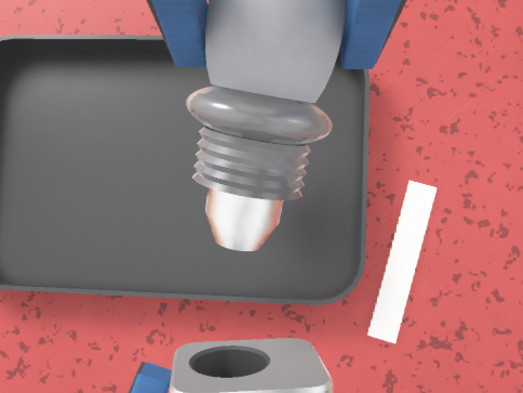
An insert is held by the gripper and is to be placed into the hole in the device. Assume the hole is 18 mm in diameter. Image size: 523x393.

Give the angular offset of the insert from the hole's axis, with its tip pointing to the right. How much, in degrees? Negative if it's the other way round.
-10

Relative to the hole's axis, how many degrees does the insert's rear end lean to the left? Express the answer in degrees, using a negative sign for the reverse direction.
-10

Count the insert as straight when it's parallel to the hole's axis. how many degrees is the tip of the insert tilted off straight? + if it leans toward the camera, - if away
-7°

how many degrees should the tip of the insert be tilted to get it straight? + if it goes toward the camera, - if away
+7°

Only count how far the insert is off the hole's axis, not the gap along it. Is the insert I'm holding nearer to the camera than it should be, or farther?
It's farther than it should be.

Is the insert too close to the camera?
No.

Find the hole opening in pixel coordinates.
(229, 360)

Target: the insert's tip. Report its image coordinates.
(237, 243)

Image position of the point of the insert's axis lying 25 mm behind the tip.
(255, 139)

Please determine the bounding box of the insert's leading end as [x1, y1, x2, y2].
[215, 236, 259, 251]

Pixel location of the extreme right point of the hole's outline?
(266, 359)

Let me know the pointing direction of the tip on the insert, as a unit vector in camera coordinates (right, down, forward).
[-0.17, 0.96, 0.23]

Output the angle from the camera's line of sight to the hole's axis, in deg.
68

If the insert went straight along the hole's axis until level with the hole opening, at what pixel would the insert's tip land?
(238, 357)

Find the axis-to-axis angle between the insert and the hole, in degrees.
12
